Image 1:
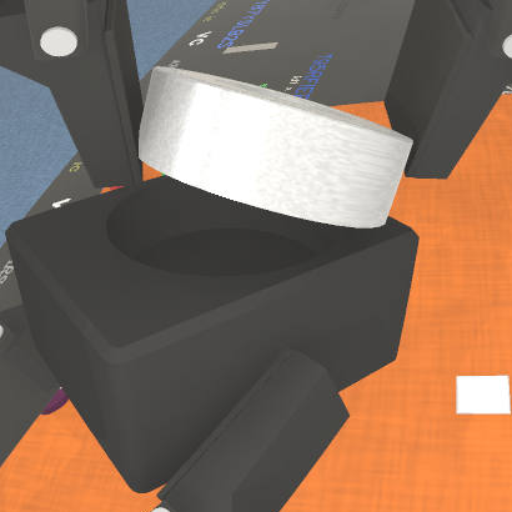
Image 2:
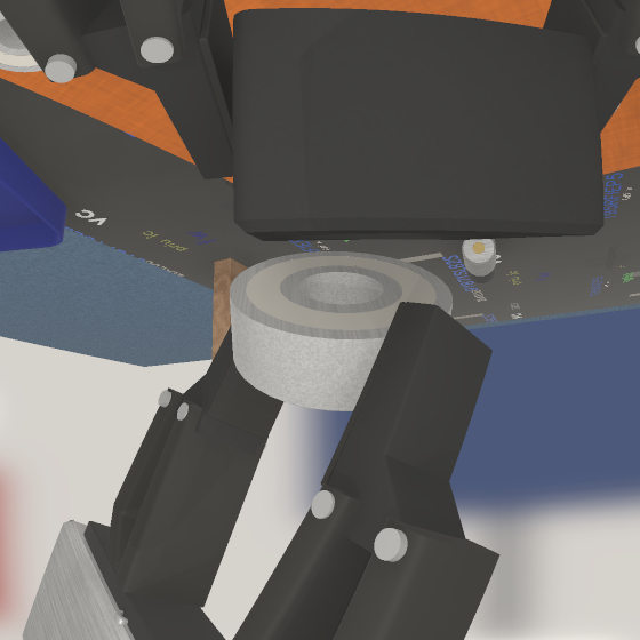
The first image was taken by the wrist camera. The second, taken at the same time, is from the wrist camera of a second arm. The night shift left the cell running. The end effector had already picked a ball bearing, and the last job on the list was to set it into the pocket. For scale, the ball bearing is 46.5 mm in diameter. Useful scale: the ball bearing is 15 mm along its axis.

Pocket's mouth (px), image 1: [224, 214]
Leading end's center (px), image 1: [262, 177]
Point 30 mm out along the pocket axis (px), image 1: [219, 64]
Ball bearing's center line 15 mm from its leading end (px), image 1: [285, 98]
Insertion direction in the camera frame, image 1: [0.06, 0.77, 0.64]
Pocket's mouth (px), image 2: [386, 236]
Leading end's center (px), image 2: [341, 286]
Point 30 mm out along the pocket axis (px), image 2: [387, 380]
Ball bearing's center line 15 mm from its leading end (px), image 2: [338, 349]
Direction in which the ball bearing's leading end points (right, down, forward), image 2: [0.01, -0.89, -0.45]
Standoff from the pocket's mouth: 10.3 mm
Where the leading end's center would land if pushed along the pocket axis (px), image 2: [340, 237]
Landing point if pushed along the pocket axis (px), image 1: [262, 228]
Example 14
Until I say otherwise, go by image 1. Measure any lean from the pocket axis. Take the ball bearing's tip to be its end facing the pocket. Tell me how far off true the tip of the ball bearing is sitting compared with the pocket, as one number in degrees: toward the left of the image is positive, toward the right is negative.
16°
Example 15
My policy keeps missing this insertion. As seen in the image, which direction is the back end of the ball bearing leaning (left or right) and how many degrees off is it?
Right, 16 degrees
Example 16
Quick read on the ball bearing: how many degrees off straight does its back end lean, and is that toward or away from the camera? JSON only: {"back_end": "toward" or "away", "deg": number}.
{"back_end": "away", "deg": 11}
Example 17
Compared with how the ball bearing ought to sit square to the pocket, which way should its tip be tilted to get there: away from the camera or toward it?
Away from the camera
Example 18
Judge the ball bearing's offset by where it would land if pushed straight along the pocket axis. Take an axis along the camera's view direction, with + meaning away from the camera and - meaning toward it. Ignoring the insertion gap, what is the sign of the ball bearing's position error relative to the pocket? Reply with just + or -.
-
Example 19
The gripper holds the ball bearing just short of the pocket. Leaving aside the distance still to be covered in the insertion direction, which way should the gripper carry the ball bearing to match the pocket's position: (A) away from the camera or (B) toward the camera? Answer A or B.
A
